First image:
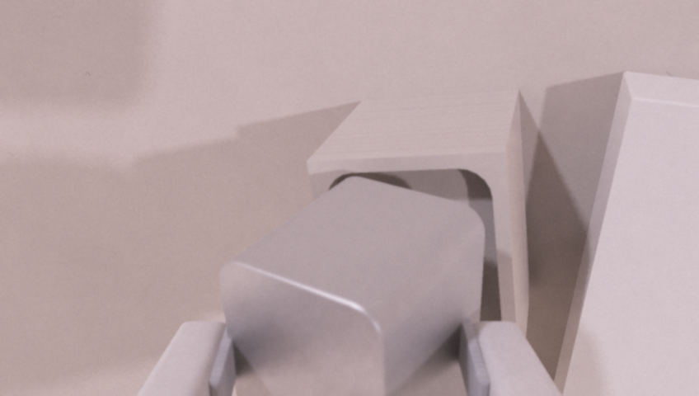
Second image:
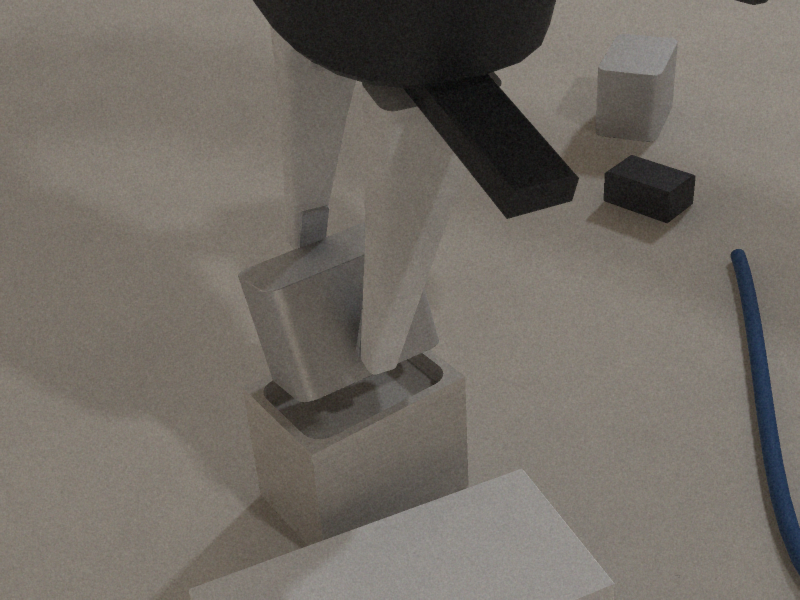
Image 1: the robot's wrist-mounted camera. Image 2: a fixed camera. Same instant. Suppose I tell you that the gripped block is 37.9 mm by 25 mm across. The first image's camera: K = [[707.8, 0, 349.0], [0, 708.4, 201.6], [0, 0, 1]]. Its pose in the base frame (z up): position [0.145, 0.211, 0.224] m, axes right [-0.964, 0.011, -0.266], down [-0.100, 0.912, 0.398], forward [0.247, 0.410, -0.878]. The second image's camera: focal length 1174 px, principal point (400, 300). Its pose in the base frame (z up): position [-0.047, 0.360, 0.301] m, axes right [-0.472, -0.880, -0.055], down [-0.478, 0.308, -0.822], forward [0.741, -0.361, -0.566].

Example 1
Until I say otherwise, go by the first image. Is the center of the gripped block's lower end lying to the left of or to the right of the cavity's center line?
left
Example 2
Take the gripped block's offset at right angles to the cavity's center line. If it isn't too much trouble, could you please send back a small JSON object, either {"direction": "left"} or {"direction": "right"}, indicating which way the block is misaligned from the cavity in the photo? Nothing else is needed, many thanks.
{"direction": "left"}
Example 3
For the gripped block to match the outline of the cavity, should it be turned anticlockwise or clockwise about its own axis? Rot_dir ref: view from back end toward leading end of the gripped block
anticlockwise
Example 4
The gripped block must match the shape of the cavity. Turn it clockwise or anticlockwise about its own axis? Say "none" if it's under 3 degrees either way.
anticlockwise
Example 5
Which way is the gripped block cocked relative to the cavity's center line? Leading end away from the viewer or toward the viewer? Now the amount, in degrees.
toward, 9 degrees
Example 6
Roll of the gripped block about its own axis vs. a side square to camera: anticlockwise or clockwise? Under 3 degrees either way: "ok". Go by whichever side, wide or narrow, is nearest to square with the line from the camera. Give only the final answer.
anticlockwise
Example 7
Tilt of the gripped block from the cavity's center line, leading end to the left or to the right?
right
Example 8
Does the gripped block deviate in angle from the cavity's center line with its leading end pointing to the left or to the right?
right
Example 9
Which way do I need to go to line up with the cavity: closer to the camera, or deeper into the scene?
Deeper into the scene.
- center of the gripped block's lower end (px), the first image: (408, 293)
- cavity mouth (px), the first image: (416, 281)
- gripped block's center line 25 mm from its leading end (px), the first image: (317, 387)
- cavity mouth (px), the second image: (353, 382)
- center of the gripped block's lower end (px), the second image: (355, 360)
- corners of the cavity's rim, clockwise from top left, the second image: (255, 388), (387, 326), (451, 375), (315, 445)
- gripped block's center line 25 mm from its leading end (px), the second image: (326, 266)
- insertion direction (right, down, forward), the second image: [0.06, 0.82, 0.57]
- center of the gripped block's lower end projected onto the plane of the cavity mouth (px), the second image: (357, 379)
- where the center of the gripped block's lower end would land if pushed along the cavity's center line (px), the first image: (415, 275)
